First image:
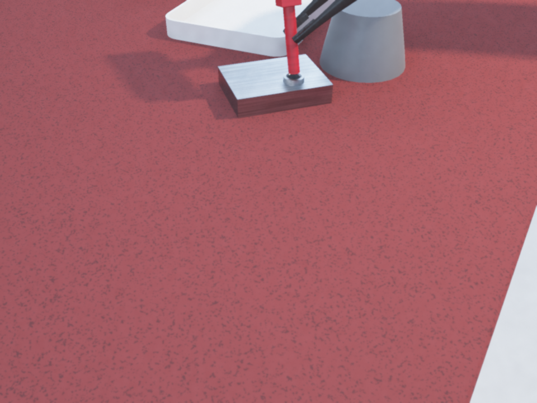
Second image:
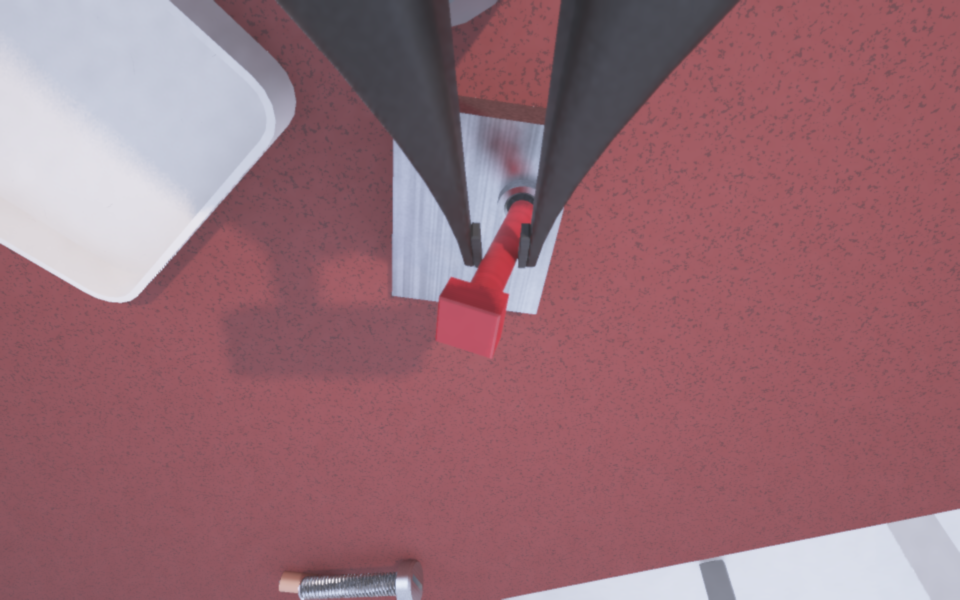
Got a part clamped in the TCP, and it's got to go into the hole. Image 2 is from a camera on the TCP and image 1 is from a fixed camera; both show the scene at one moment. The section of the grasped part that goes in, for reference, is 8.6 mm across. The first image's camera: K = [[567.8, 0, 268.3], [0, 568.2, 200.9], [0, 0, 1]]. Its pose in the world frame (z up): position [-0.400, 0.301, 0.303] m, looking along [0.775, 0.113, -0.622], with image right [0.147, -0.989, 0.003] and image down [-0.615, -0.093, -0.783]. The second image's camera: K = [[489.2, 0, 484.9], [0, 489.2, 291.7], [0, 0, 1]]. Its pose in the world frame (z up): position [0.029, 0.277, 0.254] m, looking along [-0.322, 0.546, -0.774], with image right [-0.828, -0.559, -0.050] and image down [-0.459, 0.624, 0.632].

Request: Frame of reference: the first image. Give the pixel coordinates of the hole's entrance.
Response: (293, 75)
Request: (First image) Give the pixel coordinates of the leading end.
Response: (294, 72)
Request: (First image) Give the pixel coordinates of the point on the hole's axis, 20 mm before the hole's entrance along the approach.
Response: (294, 49)
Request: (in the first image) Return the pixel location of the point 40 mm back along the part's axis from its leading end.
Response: (289, 15)
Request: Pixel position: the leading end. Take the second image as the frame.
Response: (523, 212)
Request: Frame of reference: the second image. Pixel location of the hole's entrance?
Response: (521, 208)
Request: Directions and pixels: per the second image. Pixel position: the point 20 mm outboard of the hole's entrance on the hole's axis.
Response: (522, 243)
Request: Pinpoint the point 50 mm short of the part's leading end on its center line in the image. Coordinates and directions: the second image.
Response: (473, 314)
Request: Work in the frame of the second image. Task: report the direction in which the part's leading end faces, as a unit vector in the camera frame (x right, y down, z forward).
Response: [0.29, -0.60, 0.74]
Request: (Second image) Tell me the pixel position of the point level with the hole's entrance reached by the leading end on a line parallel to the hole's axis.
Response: (523, 208)
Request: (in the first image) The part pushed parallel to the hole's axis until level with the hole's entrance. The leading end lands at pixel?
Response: (294, 76)
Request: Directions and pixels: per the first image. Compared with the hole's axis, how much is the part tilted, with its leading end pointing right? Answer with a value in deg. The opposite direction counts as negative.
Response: 7
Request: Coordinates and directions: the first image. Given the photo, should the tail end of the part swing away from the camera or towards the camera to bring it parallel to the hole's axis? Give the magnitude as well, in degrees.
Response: Towards, 13°
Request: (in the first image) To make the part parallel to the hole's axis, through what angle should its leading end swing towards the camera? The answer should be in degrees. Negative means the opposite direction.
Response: -13
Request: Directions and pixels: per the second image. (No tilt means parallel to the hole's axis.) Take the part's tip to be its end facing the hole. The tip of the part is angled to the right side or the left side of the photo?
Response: It is angled to the right side.
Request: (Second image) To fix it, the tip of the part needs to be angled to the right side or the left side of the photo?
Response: It needs to be angled to the left side.
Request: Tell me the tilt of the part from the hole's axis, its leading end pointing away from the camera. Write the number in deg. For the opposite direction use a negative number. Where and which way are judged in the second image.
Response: 1
